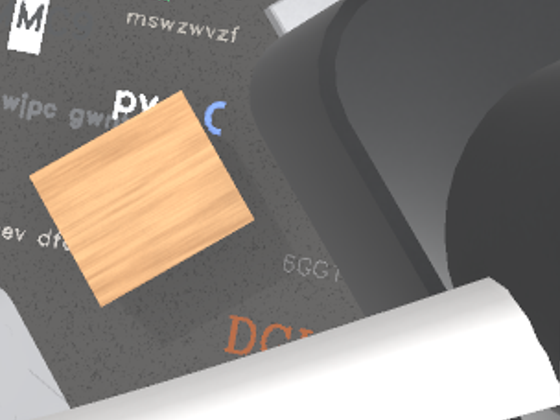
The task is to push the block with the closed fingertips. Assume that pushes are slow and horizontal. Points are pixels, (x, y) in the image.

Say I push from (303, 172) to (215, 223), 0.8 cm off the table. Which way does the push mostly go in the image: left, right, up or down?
left

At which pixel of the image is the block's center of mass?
(140, 194)

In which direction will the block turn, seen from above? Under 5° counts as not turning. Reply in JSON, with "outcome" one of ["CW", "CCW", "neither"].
{"outcome": "CW"}
